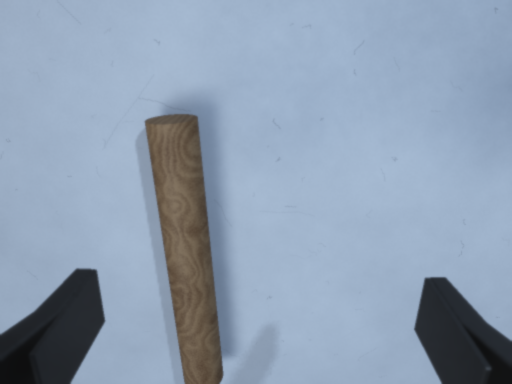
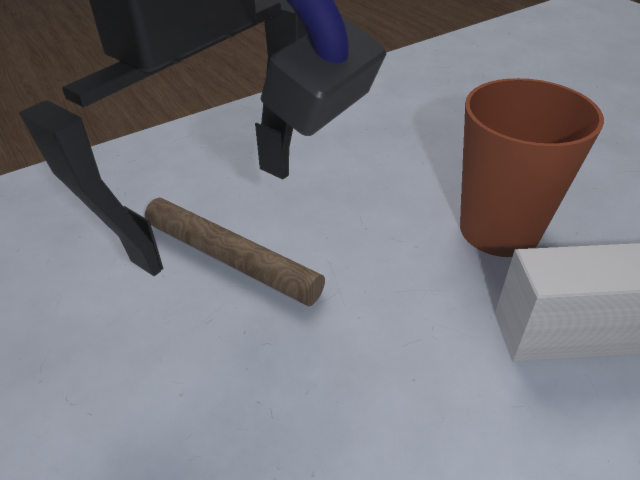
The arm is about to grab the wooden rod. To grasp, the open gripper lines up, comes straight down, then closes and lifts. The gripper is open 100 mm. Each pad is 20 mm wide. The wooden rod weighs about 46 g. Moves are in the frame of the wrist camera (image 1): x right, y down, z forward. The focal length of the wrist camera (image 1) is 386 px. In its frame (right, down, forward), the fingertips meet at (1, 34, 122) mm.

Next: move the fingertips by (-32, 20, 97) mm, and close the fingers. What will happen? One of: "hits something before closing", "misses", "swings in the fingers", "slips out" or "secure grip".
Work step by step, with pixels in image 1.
Open fingertips: (114, 284) and (289, 289)
Their height above the table: 10 mm
Way in: clear.
The fingers overlap it by 14 mm from their tips.
Width at the pads: 25 mm
Once gripped, the pads press on it head-on.
Weight: about 46 g
Center of mass: (189, 265), 16 mm horizontally from the middle of where it's gripped
The pads can hold that.
Answer: secure grip

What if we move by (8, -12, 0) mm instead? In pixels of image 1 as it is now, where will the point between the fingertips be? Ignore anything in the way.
(286, 260)
